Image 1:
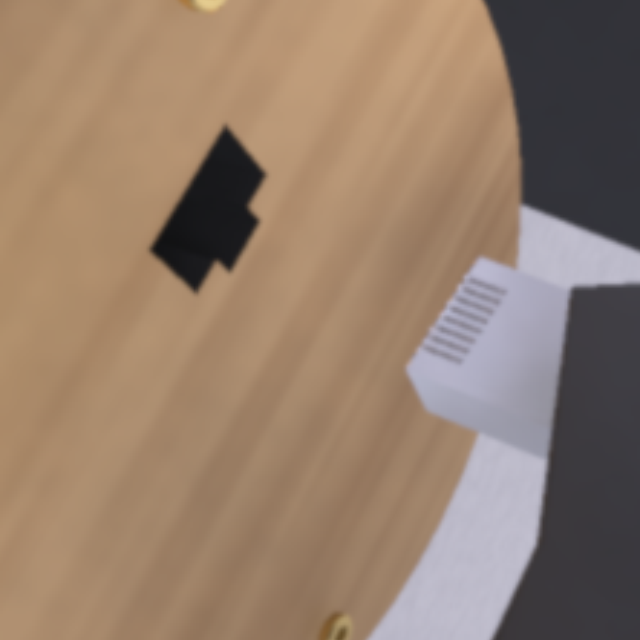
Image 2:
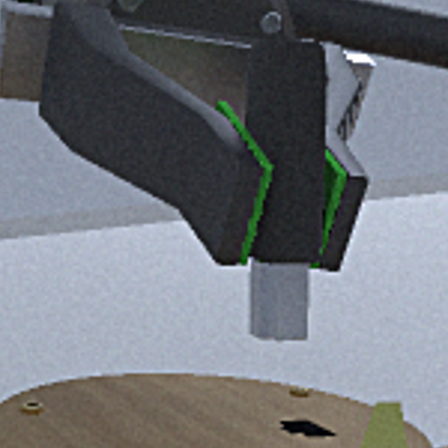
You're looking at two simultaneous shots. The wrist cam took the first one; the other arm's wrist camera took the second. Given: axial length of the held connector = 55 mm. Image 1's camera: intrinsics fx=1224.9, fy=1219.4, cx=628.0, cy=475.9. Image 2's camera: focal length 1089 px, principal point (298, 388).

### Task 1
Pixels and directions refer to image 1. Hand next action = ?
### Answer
Swing the held connector's tail end 3° up in the image and 2° closer to the camera, pivoting on its tip. Roll it 8° counterclockwise, as seen from its tail end. Shift the held connector 3.4 mm up in the image and 8.0 mm closer to the camera. Then push it straight in.
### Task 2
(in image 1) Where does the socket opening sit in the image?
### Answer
(210, 210)
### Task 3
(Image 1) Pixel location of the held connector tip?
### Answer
(450, 333)
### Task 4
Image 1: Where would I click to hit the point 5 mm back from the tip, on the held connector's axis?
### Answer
(503, 354)
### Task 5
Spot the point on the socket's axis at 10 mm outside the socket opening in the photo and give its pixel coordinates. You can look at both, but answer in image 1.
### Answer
(311, 242)
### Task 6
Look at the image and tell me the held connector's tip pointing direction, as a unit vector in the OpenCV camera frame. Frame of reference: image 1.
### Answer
[-0.89, -0.37, 0.28]
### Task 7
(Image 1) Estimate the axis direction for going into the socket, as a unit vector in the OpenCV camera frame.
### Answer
[-0.89, -0.32, 0.32]
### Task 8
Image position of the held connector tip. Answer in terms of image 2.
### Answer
(279, 335)
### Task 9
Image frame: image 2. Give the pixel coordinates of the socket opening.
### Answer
(308, 428)
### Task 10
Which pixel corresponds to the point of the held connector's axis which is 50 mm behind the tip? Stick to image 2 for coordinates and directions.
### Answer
(286, 70)
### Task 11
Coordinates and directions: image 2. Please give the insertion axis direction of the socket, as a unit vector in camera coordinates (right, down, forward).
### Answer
[-0.09, 0.97, 0.24]
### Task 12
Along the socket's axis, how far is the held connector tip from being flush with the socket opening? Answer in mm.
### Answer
19.6 mm
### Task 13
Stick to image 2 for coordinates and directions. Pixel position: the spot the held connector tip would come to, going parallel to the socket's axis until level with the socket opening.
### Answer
(270, 430)
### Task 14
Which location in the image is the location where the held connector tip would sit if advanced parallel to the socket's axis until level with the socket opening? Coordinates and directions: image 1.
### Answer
(259, 269)
